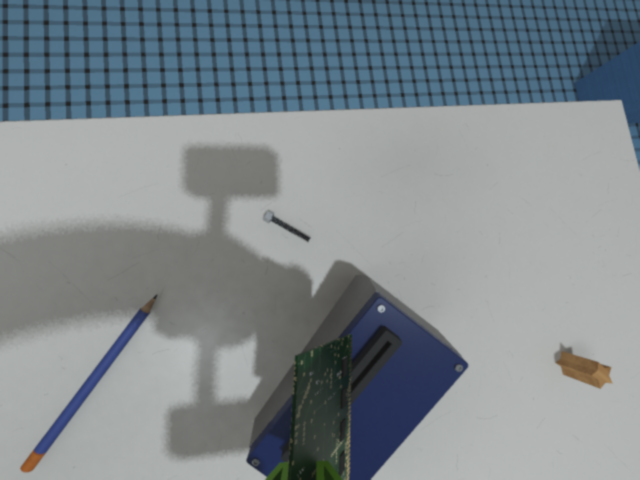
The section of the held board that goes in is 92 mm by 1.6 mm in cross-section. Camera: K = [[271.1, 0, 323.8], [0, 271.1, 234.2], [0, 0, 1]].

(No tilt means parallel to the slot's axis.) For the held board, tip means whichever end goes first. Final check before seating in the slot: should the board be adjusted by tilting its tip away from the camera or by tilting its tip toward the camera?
It should be adjusted by tilting its tip 19° toward the camera.
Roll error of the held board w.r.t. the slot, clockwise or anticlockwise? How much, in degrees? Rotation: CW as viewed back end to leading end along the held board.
39 degrees anticlockwise
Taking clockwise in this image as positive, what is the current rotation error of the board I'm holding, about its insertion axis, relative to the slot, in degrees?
-39°
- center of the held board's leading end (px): [348, 426]
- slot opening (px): [340, 402]
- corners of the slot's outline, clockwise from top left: [386, 342], [390, 345], [295, 459], [291, 456]
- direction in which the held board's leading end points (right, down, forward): [0.42, 0.19, 0.89]
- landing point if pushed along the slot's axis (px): [346, 400]
